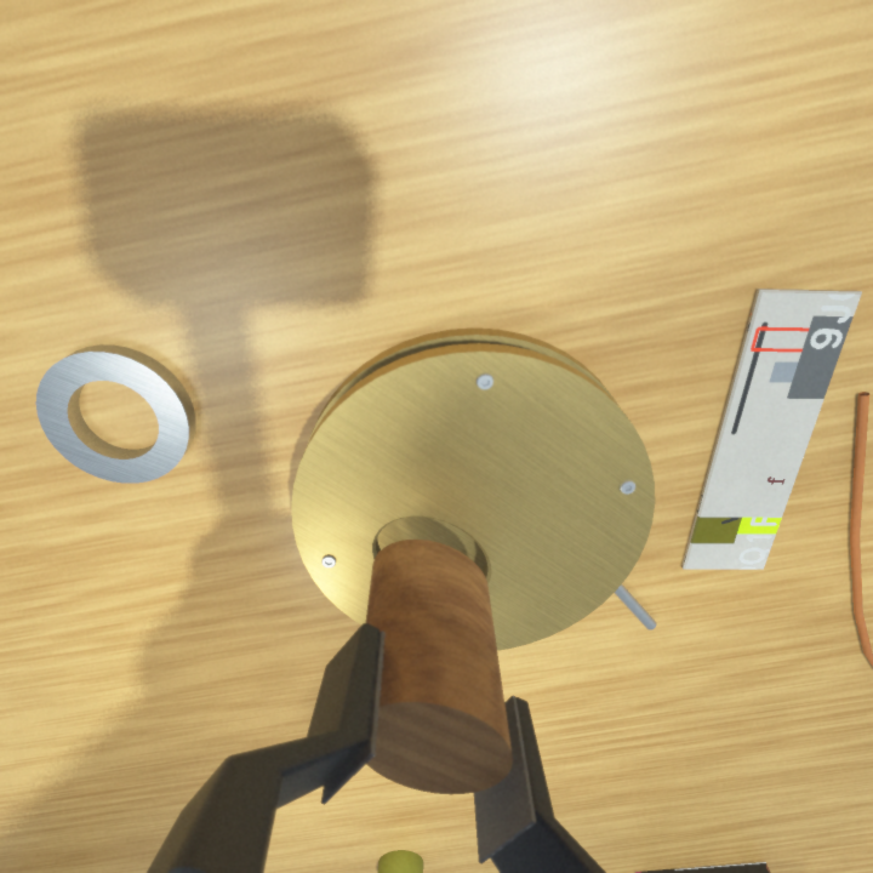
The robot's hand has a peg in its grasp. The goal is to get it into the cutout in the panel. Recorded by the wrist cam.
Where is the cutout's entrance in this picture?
[432, 561]

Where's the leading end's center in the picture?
[431, 581]

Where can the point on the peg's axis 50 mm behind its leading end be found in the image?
[433, 742]

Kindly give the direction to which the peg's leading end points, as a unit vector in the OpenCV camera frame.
[-0.03, -0.45, 0.89]

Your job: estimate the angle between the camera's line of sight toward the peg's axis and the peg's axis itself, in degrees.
41°

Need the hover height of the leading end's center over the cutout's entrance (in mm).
6.8 mm

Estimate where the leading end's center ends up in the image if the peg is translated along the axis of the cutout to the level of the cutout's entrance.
[431, 565]

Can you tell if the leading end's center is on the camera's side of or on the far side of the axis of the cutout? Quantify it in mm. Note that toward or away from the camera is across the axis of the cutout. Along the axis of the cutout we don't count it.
Far side, 1.6 mm

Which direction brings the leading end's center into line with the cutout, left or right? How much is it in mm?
Right, 0.5 mm

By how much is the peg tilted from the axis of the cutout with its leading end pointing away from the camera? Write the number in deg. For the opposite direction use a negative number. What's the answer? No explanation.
0

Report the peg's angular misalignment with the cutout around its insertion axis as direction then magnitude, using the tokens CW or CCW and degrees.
CCW 2

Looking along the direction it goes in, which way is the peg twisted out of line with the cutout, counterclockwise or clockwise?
It's twisted 2° counterclockwise out of line.

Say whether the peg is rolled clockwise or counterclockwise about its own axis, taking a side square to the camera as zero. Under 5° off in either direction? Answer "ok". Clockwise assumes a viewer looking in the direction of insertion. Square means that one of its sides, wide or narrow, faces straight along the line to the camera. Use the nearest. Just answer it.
Clockwise
